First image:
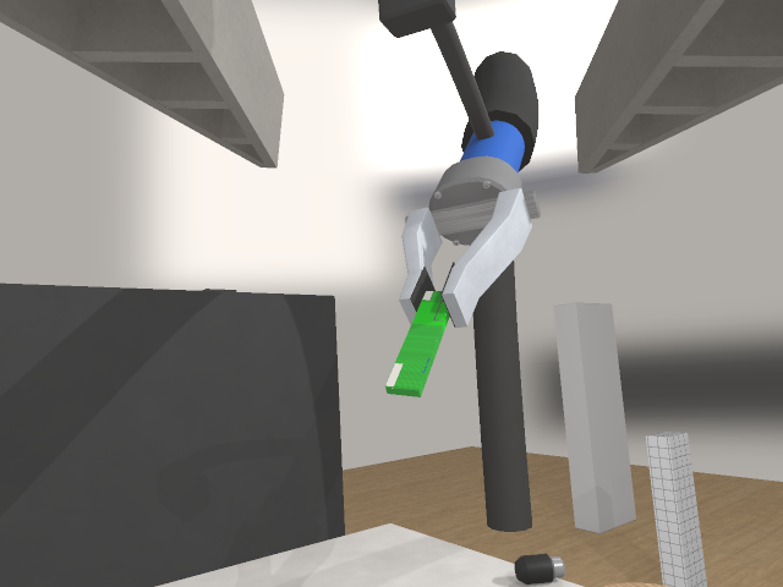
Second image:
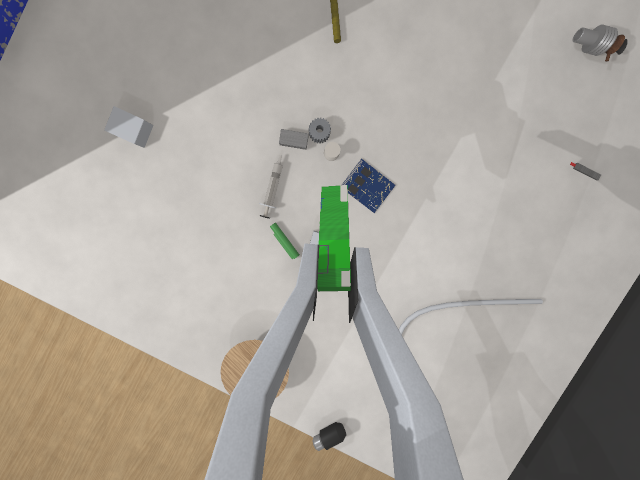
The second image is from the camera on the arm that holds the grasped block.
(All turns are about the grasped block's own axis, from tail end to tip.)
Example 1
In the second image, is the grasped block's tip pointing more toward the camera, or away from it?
away
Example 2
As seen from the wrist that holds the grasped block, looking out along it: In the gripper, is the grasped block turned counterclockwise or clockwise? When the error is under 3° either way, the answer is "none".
counterclockwise
